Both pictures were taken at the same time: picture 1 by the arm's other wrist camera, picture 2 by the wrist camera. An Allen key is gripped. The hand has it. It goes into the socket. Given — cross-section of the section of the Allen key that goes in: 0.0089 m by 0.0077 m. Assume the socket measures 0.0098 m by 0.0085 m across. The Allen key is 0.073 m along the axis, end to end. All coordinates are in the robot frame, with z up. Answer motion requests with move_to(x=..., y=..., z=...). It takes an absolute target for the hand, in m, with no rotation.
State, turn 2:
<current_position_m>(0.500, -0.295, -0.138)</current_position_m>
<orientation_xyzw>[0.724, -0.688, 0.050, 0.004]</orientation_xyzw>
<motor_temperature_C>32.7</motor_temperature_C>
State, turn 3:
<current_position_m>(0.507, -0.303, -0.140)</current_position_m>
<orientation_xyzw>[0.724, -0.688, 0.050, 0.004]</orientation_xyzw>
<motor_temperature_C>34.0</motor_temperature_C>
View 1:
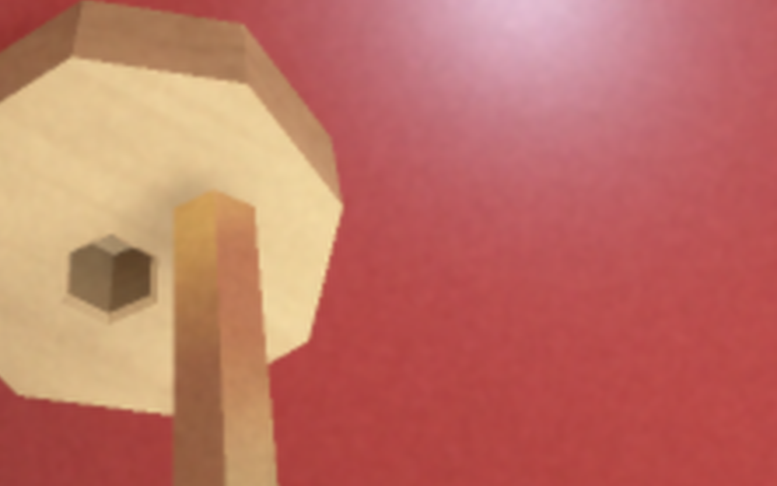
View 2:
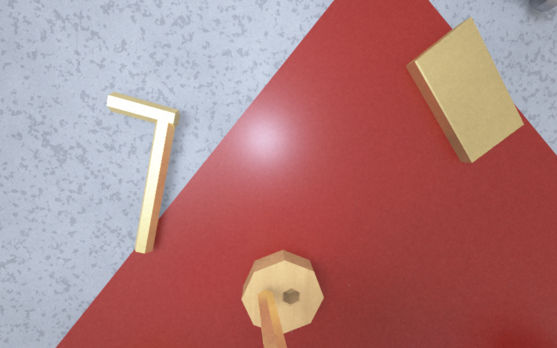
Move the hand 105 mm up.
move_to(x=0.507, y=-0.303, z=-0.035)
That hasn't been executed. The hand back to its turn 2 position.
move_to(x=0.500, y=-0.295, z=-0.138)
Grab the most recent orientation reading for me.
[0.724, -0.688, 0.050, 0.004]
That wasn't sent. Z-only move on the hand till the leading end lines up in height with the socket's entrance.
move_to(x=0.507, y=-0.303, z=-0.144)
